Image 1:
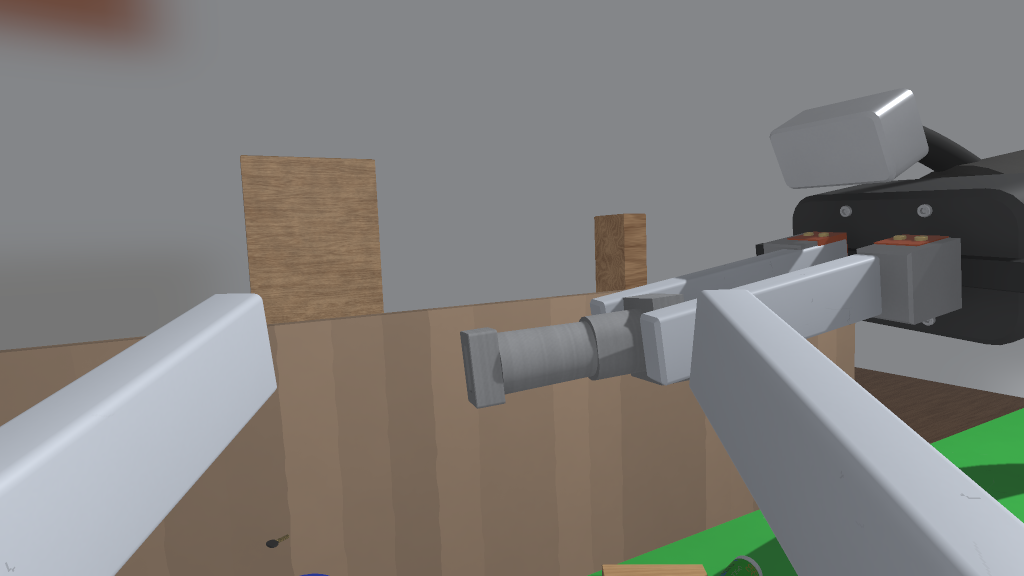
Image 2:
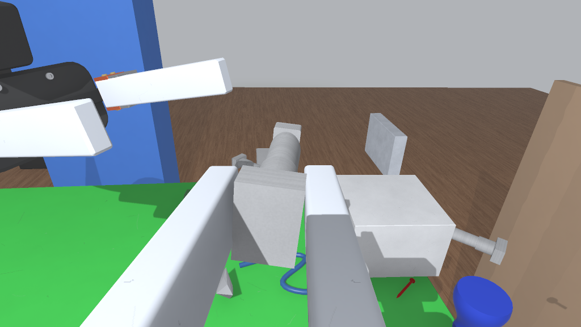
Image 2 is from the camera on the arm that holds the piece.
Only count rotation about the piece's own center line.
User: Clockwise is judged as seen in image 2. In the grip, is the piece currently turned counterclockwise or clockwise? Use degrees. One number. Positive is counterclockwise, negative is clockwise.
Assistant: -7

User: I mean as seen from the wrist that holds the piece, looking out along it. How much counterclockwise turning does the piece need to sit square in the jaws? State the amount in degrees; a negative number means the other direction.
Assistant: +7

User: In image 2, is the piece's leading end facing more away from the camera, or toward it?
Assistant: Away

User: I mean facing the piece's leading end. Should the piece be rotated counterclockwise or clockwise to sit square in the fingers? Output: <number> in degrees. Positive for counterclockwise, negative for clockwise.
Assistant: -7

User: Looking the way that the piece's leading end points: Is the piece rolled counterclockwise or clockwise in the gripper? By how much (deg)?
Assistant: 7° clockwise
